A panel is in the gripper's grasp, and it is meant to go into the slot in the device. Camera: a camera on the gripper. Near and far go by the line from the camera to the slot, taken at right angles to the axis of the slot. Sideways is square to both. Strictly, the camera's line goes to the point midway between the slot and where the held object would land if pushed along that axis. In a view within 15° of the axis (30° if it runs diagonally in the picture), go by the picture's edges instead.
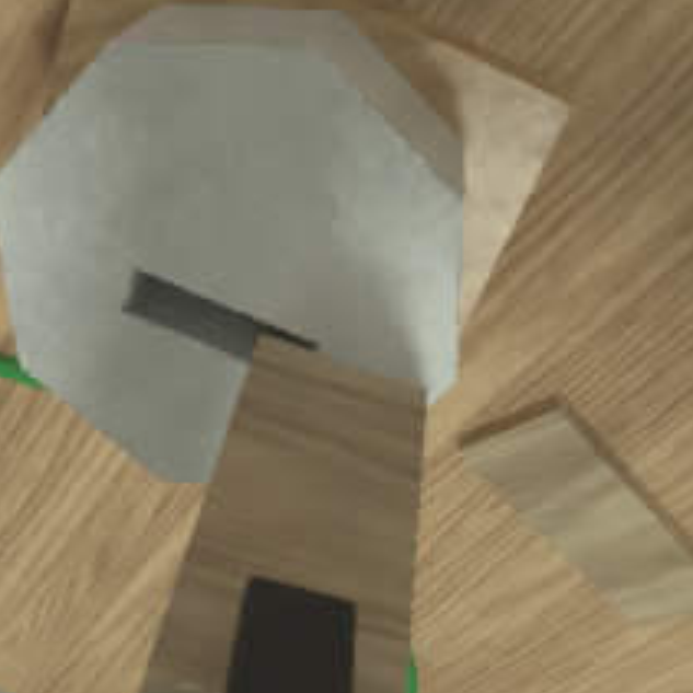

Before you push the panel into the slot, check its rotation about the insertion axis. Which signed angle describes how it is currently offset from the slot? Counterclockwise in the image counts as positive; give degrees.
+4°
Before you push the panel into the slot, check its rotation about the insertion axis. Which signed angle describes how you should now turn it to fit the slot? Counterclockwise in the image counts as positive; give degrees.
-4°
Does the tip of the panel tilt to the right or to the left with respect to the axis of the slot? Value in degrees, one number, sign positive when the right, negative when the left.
-1
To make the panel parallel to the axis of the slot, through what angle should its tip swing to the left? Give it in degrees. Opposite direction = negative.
-1
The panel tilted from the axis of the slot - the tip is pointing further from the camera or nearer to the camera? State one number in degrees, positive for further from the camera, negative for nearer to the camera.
-2
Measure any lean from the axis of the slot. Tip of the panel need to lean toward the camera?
No
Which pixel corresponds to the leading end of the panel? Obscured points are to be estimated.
(340, 376)
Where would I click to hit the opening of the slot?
(221, 329)
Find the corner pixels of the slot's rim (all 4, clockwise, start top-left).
(135, 270), (318, 346), (302, 385), (122, 312)
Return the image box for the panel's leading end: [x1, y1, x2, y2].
[251, 332, 427, 417]
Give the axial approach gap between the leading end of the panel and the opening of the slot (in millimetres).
0.6 mm
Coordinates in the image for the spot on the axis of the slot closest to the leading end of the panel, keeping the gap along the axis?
(220, 330)
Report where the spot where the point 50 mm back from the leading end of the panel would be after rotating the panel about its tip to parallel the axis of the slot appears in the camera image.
(304, 526)
